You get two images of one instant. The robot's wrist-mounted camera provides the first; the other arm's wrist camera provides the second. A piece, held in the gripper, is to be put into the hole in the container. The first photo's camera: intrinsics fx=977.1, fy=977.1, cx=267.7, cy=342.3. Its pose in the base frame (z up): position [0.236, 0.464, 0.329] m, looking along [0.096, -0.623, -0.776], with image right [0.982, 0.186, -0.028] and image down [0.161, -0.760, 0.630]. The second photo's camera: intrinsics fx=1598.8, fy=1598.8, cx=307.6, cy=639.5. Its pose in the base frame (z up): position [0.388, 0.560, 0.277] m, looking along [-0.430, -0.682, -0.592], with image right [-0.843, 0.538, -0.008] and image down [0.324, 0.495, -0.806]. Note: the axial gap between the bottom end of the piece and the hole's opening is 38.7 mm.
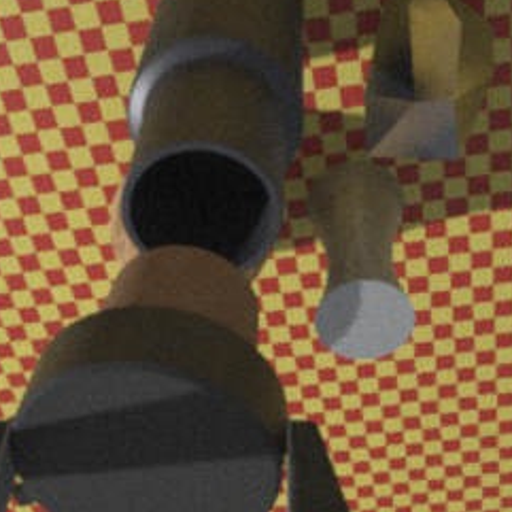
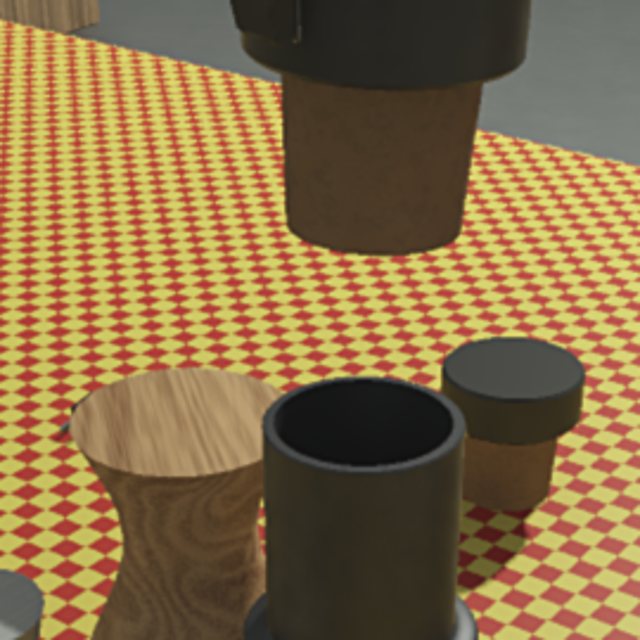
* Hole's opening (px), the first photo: (201, 214)
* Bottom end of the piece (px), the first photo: (184, 308)
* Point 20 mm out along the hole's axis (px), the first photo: (193, 263)
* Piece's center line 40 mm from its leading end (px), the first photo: (149, 449)
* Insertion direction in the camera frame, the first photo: [0.03, -0.63, 0.78]
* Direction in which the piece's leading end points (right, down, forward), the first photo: [0.08, -0.63, 0.77]
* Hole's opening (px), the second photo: (363, 421)
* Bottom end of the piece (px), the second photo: (373, 224)
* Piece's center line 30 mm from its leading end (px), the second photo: (383, 44)
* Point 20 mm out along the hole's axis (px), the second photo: (364, 322)
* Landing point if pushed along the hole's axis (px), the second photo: (370, 424)
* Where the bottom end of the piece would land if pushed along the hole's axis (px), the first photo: (200, 208)

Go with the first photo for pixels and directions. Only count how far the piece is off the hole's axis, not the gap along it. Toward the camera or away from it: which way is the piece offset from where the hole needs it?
Toward

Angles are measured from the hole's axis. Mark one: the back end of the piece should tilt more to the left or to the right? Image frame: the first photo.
right

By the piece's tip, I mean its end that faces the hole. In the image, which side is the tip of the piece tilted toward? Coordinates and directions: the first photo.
Right

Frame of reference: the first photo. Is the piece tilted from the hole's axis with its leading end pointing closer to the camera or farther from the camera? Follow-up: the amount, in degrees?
Closer, 1 degree
